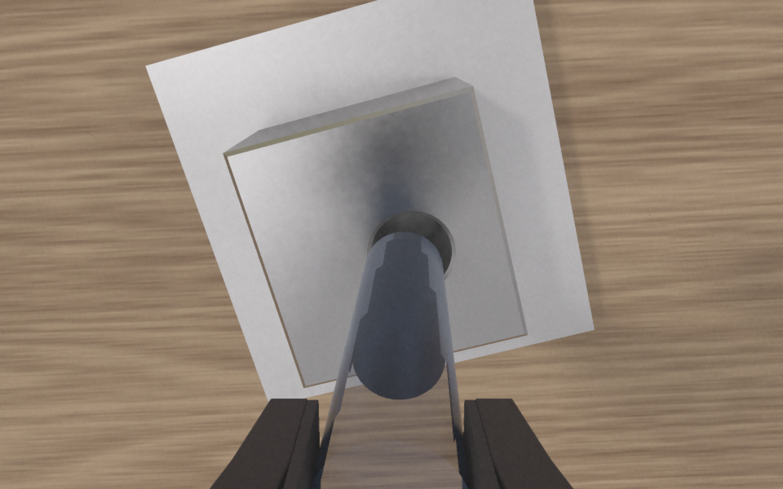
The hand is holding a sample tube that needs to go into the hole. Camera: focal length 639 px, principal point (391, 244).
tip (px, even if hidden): (404, 268)
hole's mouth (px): (411, 253)
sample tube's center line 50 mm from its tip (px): (399, 337)
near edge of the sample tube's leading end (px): (401, 234)
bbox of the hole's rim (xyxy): [371, 214, 452, 291]
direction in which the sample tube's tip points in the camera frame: [0.04, -0.29, 0.96]
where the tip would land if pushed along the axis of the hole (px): (403, 259)

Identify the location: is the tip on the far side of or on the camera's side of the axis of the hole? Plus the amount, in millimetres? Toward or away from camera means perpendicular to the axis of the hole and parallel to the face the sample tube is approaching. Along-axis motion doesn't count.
far side, 1.5 mm

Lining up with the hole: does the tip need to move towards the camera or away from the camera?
towards

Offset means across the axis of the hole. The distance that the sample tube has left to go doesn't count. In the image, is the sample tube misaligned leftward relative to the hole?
Yes

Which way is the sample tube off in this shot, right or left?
It's off to the left.

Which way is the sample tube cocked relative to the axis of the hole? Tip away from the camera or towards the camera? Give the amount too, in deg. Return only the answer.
away, 1 degree

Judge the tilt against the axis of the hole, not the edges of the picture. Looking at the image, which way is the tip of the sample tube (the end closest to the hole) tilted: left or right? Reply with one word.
right

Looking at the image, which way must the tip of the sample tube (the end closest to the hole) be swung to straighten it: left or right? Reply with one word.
left
